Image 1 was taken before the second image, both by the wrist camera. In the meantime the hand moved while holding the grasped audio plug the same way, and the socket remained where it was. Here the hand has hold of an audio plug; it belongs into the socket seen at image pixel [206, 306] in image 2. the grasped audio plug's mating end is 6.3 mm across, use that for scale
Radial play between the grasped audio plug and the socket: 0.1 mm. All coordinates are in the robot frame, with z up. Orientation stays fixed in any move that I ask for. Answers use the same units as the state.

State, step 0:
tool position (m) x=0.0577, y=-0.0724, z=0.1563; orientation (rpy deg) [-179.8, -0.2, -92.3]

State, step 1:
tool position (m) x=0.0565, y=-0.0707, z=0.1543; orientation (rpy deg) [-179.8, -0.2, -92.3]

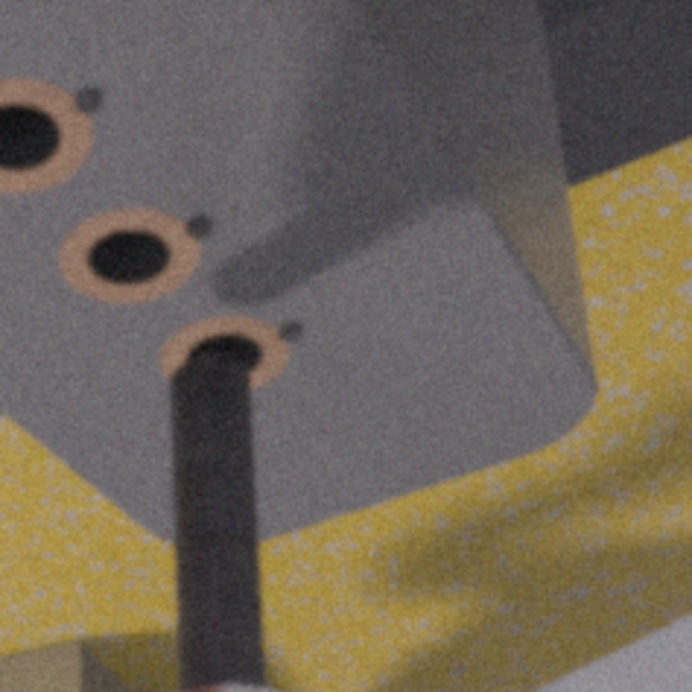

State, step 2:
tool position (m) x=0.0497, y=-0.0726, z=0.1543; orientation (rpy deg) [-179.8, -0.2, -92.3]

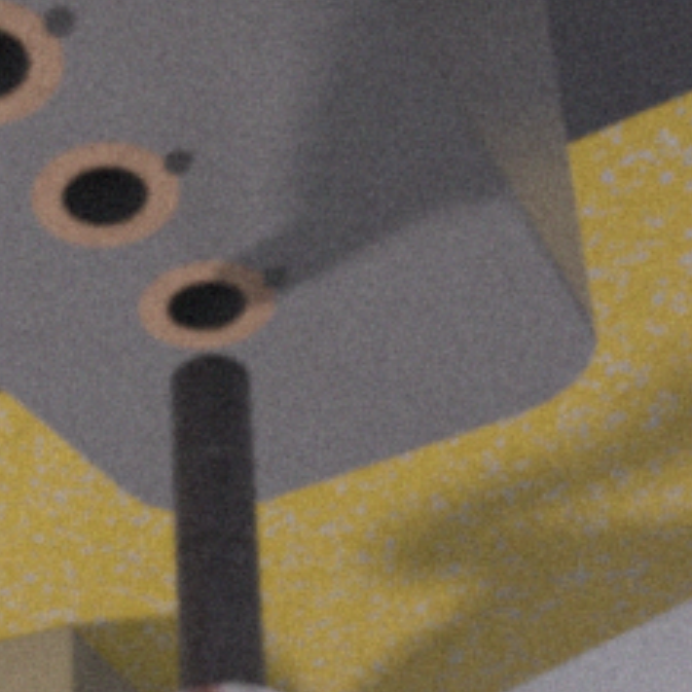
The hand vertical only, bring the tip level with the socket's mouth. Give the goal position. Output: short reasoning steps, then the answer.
Now at x=0.0497, y=-0.0726, z=0.1543
Move by x=0.0000, y=0.0000, z=-0.0062
x: 0.0497 + 0.0000 = 0.0497
y: -0.0726 + 0.0000 = -0.0726
z: 0.1543 - 0.0062 = 0.1481
So: x=0.0497, y=-0.0726, z=0.1481
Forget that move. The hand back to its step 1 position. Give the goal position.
x=0.0565, y=-0.0707, z=0.1543
